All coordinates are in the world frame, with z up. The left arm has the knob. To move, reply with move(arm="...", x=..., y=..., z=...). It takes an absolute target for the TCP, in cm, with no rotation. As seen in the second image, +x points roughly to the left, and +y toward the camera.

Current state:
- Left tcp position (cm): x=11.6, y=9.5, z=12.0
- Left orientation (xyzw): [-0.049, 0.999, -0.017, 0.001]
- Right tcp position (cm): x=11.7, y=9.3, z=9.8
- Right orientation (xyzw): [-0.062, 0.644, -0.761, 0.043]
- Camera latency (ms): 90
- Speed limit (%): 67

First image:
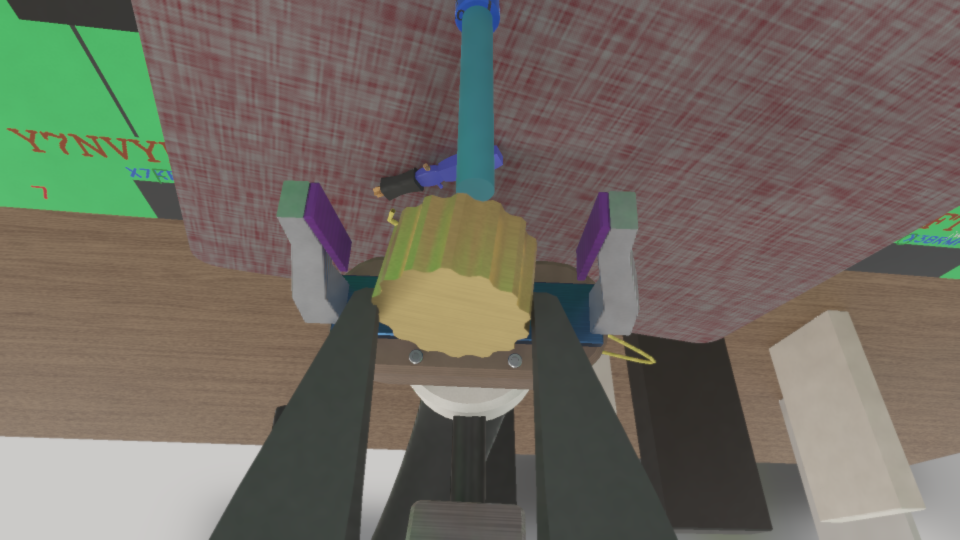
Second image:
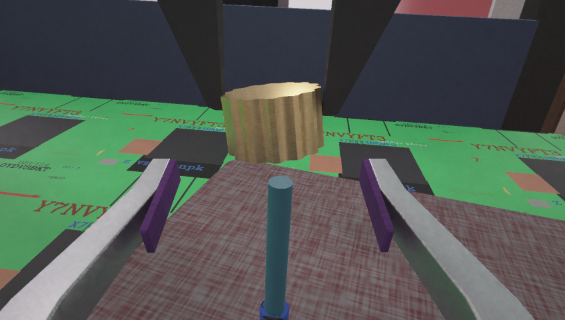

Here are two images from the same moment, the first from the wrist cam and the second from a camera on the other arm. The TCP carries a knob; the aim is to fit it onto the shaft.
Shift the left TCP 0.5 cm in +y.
move(arm="left", x=11.6, y=10.0, z=12.0)
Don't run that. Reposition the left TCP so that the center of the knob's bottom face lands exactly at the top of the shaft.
move(arm="left", x=11.4, y=9.3, z=10.6)
